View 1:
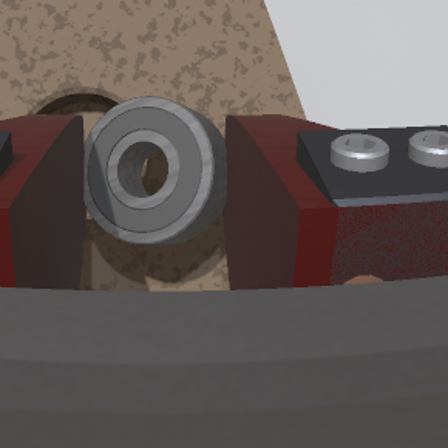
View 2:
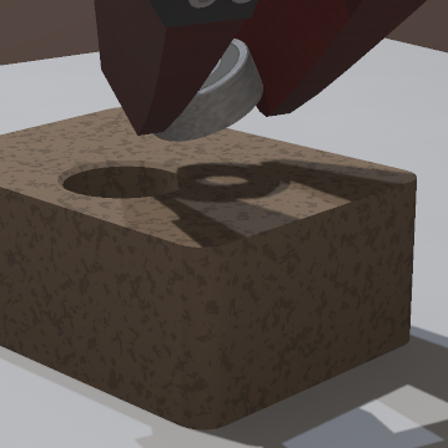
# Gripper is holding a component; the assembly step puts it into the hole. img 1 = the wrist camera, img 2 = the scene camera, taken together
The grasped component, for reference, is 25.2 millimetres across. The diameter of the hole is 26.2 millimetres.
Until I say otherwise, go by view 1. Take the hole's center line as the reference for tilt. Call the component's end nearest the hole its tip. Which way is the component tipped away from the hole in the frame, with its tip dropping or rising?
rising
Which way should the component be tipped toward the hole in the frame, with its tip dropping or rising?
dropping
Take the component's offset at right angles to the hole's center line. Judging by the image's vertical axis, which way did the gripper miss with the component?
Down
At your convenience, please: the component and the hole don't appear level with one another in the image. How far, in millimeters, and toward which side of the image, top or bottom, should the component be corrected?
Toward the top, 6.1 mm
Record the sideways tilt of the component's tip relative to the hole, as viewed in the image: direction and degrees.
Right, 25.3°
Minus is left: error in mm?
16.5 mm
